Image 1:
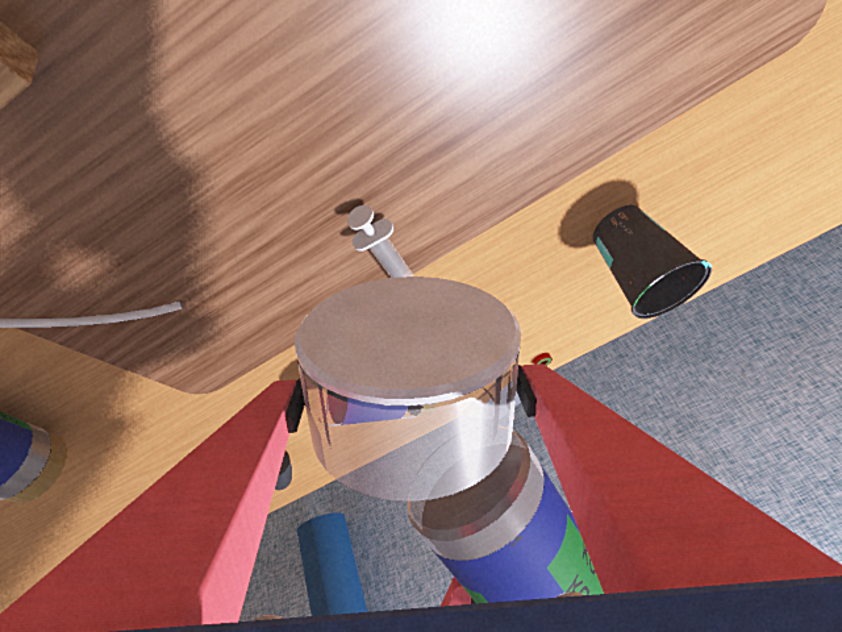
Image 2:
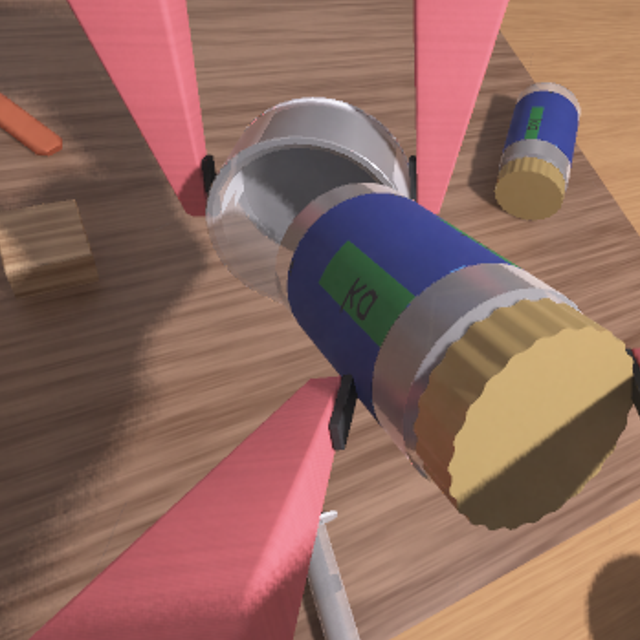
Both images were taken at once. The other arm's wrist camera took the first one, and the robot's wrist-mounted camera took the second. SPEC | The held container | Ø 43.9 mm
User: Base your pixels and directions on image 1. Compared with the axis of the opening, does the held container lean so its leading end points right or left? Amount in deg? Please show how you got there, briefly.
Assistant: Leading end at (463, 473)
50 mm back along its center line: (533, 569)
If it were straight, that would be at (460, 570)
The difference has a component of 70.6 px right
At about 2.81 px/mm, that's 70.6 / 2.81 = 25.1 mm
Its tail end leans asin(25.1 / 50) = 30° that way, so its leading end points left
So: Left, 30 deg
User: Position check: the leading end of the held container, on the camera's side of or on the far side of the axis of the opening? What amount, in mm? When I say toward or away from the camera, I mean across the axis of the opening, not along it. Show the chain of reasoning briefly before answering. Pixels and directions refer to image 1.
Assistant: Image 1: leading end at (463, 473), opening at (412, 420)
Image 2: leading end at (353, 259), opening at (309, 230)
Let g be the gap along the axis, d the offset away from image 1's camera, and s the offset to the right in image 1
s ≈ 15.5 mm
In image 1 it looks 17.1 mm out along the axis: 0.74 g - 0.67 d + 0.05 s = 17.1
In image 2 it looks 3.8 mm out along the axis: 0.52 g + 0.77 d - 0.36 s = 3.8
Solving: g = 20.5 mm, d = -1.7 mm
So: Camera's side, 1.7 mm
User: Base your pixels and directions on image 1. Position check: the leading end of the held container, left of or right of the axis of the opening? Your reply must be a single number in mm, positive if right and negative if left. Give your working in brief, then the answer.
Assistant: Leading end at (463, 473), opening at (412, 420)
Gap along the axis ≈ 20.5 mm
Pushed straight in, it lands at (464, 424)
Its miss has a component of 52.6 px right
Scale that way ≈ 3.39 px/mm
Offset = 52.6 / 3.39 = 15.5 mm
So: 15.5
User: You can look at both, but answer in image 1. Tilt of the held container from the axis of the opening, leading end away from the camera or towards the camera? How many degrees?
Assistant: Away, 5 deg
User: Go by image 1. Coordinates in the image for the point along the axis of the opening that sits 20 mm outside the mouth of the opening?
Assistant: (414, 468)
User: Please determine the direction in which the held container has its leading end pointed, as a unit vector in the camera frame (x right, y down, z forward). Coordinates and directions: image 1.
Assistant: [-0.52, -0.78, -0.35]
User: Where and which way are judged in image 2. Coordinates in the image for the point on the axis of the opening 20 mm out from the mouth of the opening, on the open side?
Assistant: (297, 266)
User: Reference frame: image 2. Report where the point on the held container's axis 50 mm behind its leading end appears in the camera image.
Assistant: (447, 341)
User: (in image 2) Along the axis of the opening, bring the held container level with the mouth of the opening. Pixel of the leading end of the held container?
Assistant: (360, 222)
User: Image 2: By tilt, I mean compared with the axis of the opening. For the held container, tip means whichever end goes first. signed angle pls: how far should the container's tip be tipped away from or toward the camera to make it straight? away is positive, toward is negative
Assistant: -16°
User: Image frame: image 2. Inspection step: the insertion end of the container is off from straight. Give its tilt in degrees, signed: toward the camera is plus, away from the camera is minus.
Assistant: -16°
